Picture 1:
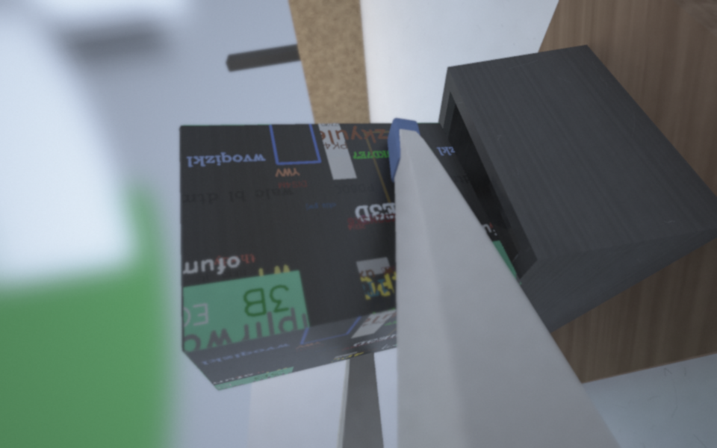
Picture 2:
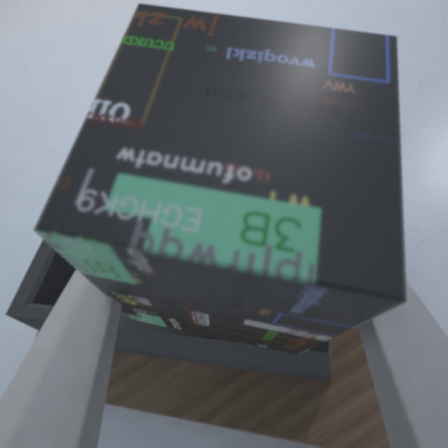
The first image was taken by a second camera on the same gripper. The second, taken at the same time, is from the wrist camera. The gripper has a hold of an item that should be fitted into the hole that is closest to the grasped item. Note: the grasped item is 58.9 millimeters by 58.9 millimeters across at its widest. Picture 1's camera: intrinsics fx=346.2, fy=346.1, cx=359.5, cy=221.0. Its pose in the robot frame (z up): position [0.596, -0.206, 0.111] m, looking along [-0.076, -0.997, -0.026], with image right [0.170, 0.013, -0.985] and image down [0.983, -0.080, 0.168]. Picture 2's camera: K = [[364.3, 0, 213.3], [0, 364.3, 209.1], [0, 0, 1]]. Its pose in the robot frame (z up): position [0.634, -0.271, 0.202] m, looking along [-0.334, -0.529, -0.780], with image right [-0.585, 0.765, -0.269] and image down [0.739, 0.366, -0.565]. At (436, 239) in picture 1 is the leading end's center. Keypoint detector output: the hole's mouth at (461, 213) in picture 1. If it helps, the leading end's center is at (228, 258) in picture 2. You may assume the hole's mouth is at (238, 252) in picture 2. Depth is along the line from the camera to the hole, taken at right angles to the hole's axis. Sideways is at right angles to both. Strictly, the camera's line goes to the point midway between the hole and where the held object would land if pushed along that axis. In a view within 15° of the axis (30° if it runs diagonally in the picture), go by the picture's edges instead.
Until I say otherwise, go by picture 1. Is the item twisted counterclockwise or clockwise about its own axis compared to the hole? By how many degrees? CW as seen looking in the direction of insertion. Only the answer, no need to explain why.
Clockwise, 1.9 degrees

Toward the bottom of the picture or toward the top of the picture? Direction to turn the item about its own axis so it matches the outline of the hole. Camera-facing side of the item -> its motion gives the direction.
Up

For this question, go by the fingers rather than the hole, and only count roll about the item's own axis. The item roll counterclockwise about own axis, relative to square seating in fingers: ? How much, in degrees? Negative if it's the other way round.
-11.8

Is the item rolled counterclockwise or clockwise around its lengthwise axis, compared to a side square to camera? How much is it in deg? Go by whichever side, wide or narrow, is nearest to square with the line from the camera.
Counterclockwise, 24.8 degrees

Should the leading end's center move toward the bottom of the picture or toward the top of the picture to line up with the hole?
Up

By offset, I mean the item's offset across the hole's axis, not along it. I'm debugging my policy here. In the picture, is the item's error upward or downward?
Downward

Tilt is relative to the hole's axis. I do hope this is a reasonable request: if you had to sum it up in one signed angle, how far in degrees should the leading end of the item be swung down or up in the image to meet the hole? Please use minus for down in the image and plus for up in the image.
+2.3°

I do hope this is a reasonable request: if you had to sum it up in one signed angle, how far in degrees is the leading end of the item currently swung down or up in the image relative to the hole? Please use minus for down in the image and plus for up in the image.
-2.3°

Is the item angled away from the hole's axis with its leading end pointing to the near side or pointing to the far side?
Far side

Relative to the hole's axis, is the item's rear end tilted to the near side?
Yes

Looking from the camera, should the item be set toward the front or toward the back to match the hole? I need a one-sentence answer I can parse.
It should be set toward the back.

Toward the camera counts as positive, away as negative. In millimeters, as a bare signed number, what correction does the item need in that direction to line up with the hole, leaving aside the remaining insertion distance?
-4.4
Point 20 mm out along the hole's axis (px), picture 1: (410, 222)
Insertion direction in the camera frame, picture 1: [0.99, -0.17, 0.03]
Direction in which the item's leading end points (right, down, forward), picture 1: [0.94, -0.10, 0.32]
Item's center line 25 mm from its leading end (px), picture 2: (231, 232)
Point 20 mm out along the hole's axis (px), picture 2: (227, 227)
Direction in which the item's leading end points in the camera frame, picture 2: [0.00, 0.45, 0.89]
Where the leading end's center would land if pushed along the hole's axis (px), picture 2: (235, 272)
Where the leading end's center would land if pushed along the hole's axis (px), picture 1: (468, 233)
